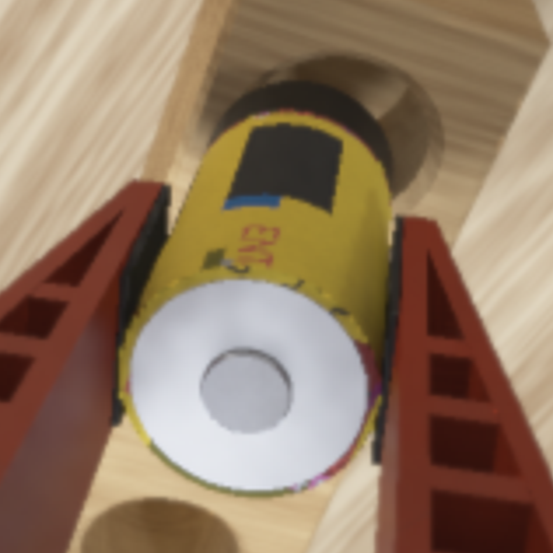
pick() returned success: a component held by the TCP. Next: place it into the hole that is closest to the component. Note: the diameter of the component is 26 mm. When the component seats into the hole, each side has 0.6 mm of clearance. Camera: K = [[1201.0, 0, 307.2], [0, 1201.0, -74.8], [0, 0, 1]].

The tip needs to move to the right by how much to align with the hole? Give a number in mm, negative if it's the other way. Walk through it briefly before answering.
Tip at (300, 167), hole at (334, 147)
Gap along the axis ≈ 4.5 mm
Pushed straight in, it lands at (299, 149)
Its miss has a component of 34.8 px to the left
Scale that way ≈ 7.06 px/mm
Offset = 34.8 / 7.06 = 4.9 mm
Answer: 4.9

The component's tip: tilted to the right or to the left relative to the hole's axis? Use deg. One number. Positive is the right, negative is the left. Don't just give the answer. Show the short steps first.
Tip at (300, 167)
50 mm back along its center line: (247, 387)
If it were straight, that would be at (301, 450)
The difference has a component of 51.1 px to the left
At about 10.11 px/mm, that's 51.1 / 10.11 = 5.1 mm
Its back end leans asin(5.1 / 50) = 6° that way, so its tip points to the right
Answer: 6

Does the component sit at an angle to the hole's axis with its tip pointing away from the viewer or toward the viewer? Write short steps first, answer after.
Tip at (300, 167)
50 mm back along its center line: (247, 387)
If it were straight, that would be at (301, 450)
The difference has a component of 58.5 px toward the viewer
At about 7.78 px/mm, that's 58.5 / 7.78 = 7.5 mm
Its back end leans asin(7.5 / 50) = 9° that way, so its tip points away from the viewer
Answer: away

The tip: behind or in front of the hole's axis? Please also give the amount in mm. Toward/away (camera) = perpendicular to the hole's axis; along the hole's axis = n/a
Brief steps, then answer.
Tip at (300, 167), hole at (334, 147)
Gap along the axis ≈ 4.5 mm
Pushed straight in, it lands at (299, 149)
Its miss has a component of 1.0 px away from the viewer
Scale that way ≈ 6.03 px/mm
Offset = 1.0 / 6.03 = 0.2 mm
Answer: behind, 0.2 mm
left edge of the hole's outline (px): (239, 150)
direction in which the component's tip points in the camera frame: [0.10, -0.24, 0.97]
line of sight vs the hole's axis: 33°
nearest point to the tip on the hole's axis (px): (335, 165)
